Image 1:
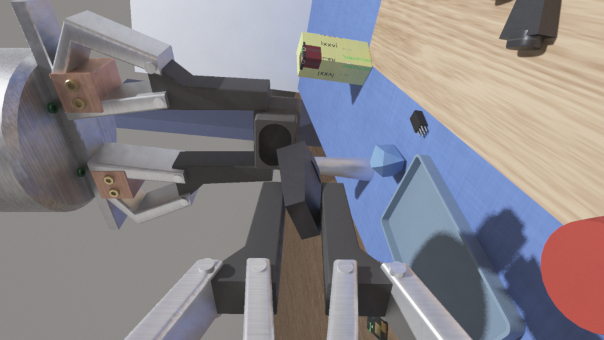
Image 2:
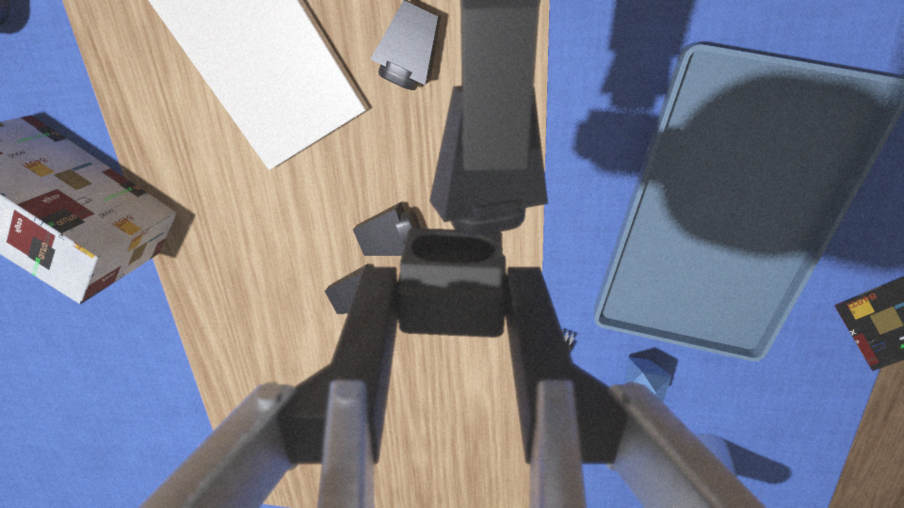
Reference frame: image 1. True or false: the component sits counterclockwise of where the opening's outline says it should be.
True.

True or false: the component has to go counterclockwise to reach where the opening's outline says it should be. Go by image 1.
False.

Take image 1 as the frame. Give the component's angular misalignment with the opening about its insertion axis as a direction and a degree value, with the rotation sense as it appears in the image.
anticlockwise 24 deg

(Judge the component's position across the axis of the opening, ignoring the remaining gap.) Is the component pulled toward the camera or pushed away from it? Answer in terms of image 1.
pushed

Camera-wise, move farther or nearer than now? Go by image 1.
Nearer

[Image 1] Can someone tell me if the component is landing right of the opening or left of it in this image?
It's landing right of it.

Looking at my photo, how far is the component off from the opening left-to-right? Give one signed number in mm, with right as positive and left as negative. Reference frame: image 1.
+13.4 mm

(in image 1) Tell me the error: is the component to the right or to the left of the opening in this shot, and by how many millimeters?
To the right, 13.4 millimeters

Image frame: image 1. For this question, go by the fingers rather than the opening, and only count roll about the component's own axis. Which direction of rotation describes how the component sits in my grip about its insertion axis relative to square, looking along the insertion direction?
Counterclockwise

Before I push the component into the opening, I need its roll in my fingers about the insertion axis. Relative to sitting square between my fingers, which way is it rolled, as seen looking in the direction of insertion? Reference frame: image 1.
Counterclockwise

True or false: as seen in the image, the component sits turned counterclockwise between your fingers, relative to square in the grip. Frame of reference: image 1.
True
